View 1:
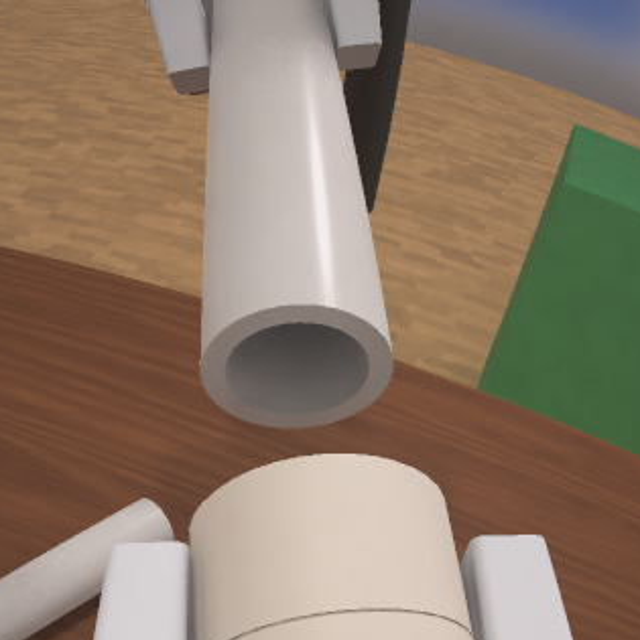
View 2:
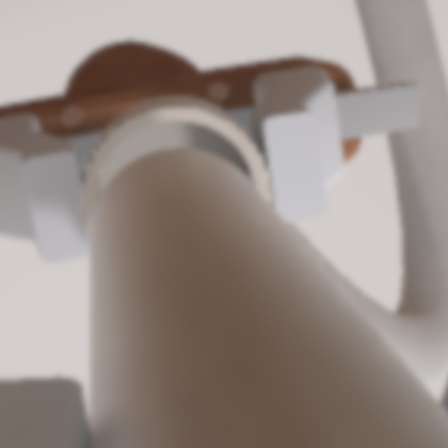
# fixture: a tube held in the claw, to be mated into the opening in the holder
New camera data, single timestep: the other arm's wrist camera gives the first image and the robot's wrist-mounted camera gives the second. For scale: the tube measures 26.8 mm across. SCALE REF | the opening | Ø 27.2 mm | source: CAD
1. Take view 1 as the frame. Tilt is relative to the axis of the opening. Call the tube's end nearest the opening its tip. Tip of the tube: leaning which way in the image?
Left
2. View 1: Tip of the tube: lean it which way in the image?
Right
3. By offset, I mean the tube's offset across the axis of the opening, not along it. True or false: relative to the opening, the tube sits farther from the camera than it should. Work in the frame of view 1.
False
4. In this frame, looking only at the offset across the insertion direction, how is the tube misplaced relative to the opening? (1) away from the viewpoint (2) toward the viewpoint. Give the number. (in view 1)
2
